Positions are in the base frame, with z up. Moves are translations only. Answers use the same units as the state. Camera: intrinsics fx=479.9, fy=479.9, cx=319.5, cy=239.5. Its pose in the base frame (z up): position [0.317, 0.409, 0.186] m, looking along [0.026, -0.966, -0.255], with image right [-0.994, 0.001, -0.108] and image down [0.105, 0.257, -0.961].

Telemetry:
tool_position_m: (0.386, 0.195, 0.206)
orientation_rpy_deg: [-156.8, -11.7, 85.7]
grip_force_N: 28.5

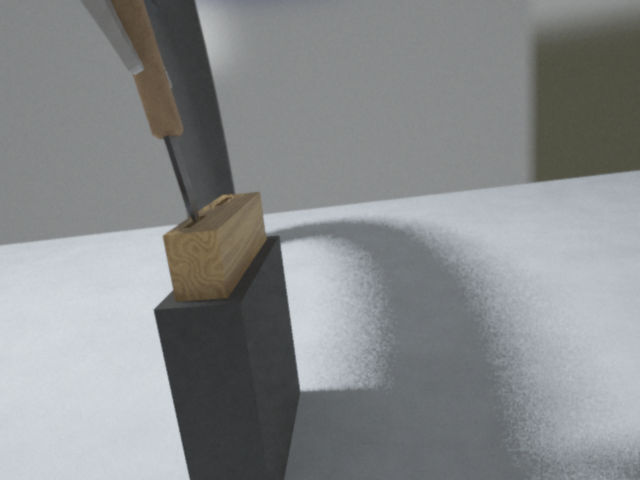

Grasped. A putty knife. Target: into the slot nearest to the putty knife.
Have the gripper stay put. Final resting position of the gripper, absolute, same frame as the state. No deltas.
(0.386, 0.195, 0.206)

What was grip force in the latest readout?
28.5 N
